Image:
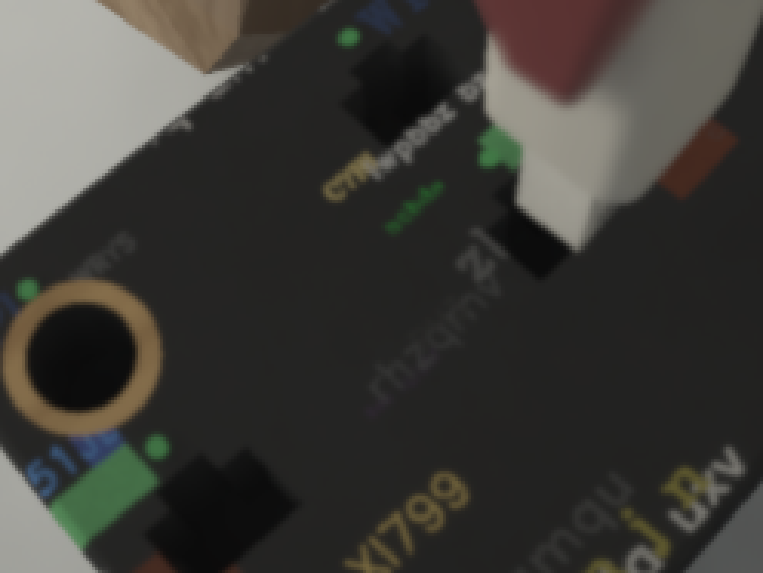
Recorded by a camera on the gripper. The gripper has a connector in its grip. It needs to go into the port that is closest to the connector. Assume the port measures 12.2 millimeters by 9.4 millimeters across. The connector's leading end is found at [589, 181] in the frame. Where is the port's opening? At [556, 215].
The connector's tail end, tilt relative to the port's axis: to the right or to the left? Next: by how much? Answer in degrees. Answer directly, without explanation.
1 degree right

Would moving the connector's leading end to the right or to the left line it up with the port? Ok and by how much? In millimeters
2.4 mm left

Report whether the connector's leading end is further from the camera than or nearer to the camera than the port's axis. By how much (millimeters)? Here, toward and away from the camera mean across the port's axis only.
1.6 mm nearer

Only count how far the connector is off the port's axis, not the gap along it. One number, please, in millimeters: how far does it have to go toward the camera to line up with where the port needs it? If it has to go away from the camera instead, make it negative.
-1.6 mm

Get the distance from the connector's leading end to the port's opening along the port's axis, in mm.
10.8

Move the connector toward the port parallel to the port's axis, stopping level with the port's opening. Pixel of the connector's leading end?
[579, 234]
